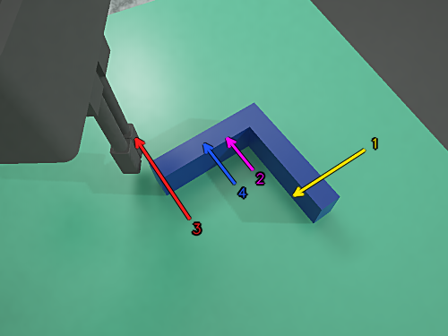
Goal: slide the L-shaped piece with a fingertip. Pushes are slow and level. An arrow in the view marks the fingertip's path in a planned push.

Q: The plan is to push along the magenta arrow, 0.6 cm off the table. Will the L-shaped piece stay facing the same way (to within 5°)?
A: Yes
